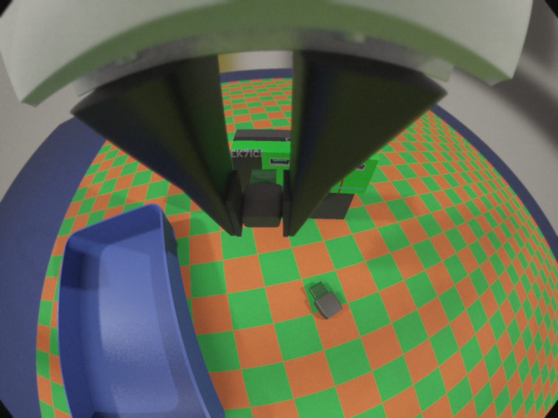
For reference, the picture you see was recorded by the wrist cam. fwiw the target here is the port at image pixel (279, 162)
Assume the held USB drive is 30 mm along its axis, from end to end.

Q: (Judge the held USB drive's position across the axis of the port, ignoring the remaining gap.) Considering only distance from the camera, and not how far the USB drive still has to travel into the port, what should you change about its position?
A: Move it farther from the camera
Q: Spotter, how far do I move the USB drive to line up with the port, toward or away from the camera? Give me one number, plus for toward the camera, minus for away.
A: -18.5 mm
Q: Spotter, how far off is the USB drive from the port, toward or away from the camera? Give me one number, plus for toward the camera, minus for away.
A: +18.5 mm
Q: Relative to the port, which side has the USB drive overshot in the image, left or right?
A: Left
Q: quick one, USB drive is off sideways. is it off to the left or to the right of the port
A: to the left
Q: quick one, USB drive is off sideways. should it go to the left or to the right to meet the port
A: to the right
